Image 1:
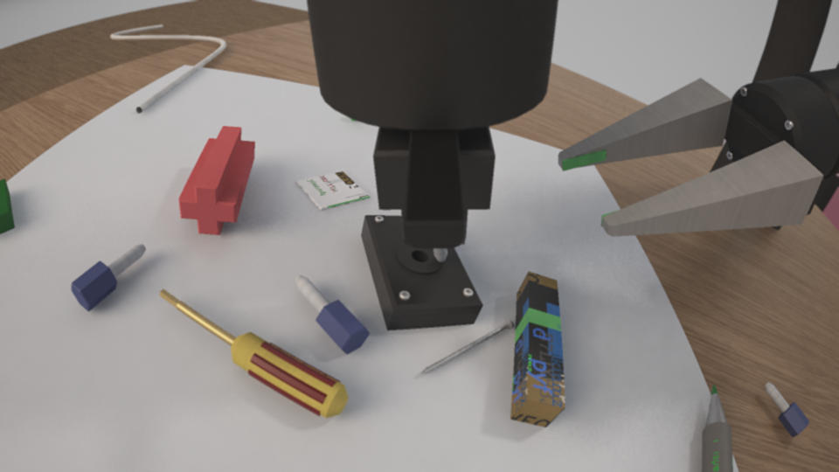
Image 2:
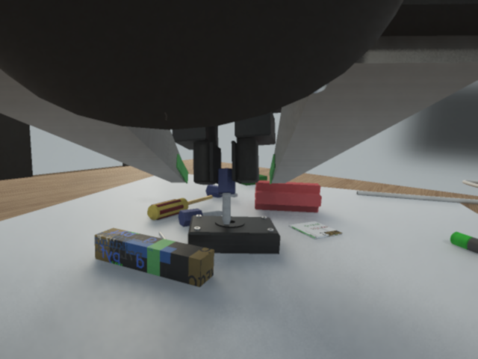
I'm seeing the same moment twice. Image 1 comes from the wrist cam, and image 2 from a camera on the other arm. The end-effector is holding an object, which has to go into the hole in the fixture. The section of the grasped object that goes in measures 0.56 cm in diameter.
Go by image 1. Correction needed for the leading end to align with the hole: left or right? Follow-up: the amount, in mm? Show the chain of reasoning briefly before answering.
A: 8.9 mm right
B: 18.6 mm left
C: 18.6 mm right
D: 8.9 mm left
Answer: Leading end at (441, 258), hole at (419, 256)
Gap along the axis ≈ 0.8 mm
Pushed straight in, it lands at (440, 260)
Its miss has a component of 21.2 px right
Scale that way ≈ 2.37 px/mm
Offset = 21.2 / 2.37 = 8.9 mm
Answer: D

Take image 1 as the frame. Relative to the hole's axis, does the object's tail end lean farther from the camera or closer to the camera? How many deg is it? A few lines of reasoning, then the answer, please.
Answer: Leading end at (441, 258)
10 mm back along its center line: (439, 242)
If it were straight, that would be at (447, 240)
The difference has a component of 2.8 px closer to the camera
At about 1.43 px/mm, that's 2.8 / 1.43 = 2.0 mm
Its tail end leans asin(2.0 / 10) = 12° that way, so its leading end points farther from the camera
Answer: Closer, 12 degrees

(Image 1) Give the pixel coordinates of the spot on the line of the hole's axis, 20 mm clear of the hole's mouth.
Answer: (432, 218)

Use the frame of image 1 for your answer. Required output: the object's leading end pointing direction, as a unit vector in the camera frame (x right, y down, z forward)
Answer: [0.12, 0.71, 0.69]

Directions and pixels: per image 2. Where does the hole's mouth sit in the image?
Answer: (229, 221)

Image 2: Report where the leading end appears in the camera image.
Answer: (226, 224)

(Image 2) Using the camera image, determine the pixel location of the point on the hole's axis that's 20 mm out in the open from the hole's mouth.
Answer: (231, 193)

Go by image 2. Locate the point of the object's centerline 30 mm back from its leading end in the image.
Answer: (226, 179)

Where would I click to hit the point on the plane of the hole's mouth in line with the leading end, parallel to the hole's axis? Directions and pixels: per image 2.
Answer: (226, 225)
